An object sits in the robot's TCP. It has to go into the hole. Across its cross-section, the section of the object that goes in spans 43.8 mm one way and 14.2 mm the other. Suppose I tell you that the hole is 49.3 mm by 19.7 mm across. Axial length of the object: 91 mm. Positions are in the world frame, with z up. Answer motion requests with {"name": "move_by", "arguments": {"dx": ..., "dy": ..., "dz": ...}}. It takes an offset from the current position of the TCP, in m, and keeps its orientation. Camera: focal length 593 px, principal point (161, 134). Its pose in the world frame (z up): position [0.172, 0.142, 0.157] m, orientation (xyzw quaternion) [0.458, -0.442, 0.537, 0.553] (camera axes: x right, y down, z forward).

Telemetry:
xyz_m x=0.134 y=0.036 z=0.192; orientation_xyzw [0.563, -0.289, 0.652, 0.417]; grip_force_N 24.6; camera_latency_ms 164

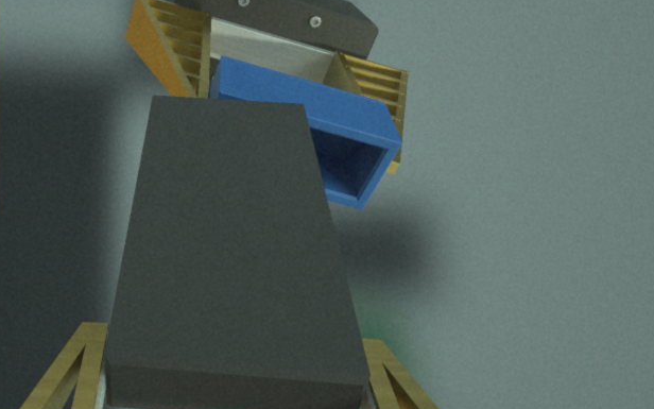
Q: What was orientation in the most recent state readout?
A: [0.563, -0.289, 0.652, 0.417]
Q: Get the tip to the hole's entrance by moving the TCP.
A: {"name": "move_by", "arguments": {"dx": -0.010, "dy": -0.001, "dz": 0.023}}
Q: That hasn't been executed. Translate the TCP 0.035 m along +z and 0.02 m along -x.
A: {"name": "move_by", "arguments": {"dx": -0.020, "dy": 0.000, "dz": 0.035}}
